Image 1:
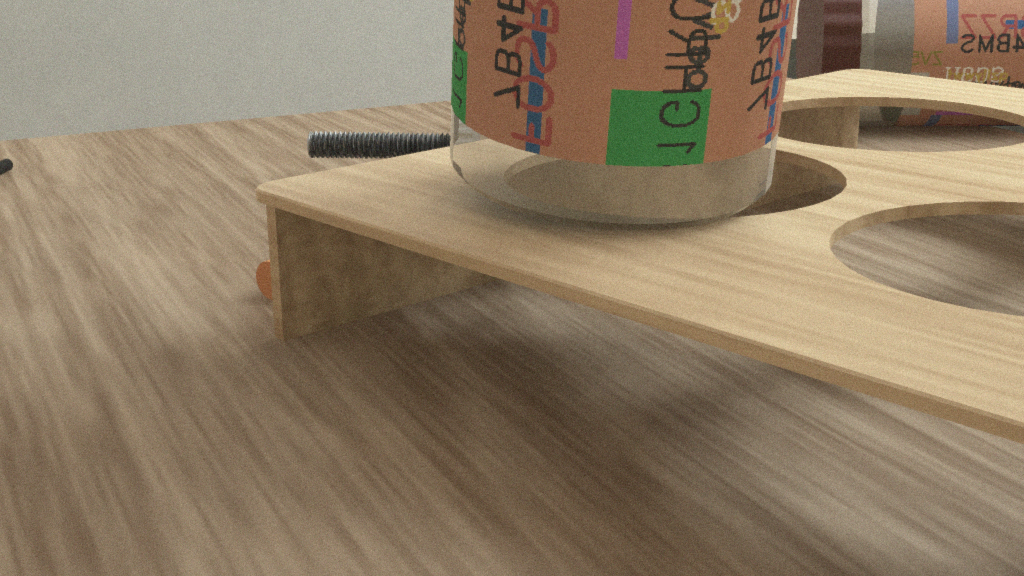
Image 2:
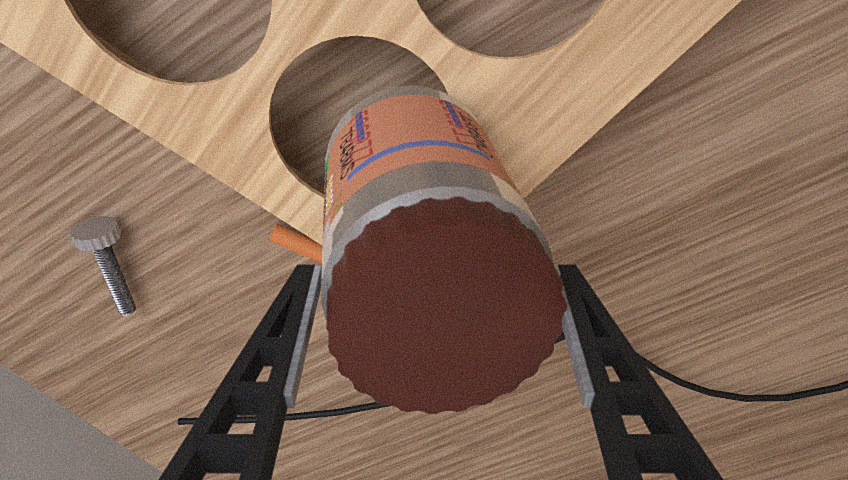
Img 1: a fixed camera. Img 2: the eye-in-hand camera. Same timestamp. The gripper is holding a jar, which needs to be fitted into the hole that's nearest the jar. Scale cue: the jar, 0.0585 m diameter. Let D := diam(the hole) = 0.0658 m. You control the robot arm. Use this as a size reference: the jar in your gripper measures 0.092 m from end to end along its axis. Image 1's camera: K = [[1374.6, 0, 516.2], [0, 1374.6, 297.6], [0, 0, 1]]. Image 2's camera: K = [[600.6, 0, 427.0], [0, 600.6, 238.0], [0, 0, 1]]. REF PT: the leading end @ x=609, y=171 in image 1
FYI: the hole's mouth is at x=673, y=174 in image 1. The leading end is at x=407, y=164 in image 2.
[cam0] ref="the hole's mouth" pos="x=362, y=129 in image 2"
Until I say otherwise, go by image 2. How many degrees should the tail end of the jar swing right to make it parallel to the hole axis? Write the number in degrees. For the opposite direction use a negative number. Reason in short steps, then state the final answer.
Leading end at x=407, y=164
50 mm back along its center line: x=425, y=234
If it were straight, that would be at x=403, y=246
The difference has a component of 20.2 px right
At about 3.44 px/mm, that's 20.2 / 3.44 = 5.9 mm
Its tail end leans asin(5.9 / 50) = 7° that way, so its leading end points left
=> -7
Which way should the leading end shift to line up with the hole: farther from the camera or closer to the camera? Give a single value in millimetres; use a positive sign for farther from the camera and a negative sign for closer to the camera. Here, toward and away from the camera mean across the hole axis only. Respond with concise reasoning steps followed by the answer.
Image 2: leading end at x=407, y=164, hole at x=362, y=129
Image 1: leading end at x=609, y=171, hole at x=673, y=174
Let g be the gap along the axis, d the offset away from image 2's camera, and s the offset to the right in image 2
s ≈ 17.5 mm
In image 2 it looks 8.4 mm out along the axis: 0.43 g + 0.9 d - 0.08 s = 8.4
In image 1 it looks 0.5 mm out along the axis: 0.97 g + 0.03 d - 0.22 s = 0.5
Solving: g = 4.2 mm, d = 8.9 mm
=> -8.9
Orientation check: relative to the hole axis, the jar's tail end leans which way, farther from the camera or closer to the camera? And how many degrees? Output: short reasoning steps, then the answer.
Leading end at x=407, y=164
50 mm back along its center line: x=425, y=234
If it were straight, that would be at x=403, y=246
The difference has a component of 12.7 px closer to the camera
At about 2.81 px/mm, that's 12.7 / 2.81 = 4.5 mm
Its tail end leans asin(4.5 / 50) = 5° that way, so its leading end points farther from the camera
=> Closer, 5 deg
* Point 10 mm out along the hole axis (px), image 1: x=674, y=123
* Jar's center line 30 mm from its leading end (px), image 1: x=623, y=8
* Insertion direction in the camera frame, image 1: [0.01, 0.95, 0.31]
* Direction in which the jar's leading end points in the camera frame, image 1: [-0.05, 0.90, 0.44]
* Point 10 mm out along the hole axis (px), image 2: x=360, y=142
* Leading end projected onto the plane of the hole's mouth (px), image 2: x=408, y=158
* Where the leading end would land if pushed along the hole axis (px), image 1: x=609, y=193
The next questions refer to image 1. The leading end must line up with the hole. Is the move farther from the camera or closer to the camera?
Farther
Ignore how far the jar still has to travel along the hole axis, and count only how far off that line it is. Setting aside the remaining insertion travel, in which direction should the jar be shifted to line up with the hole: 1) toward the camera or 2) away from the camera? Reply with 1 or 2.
2
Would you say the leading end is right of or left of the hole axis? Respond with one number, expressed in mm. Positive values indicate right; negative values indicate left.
-11.9
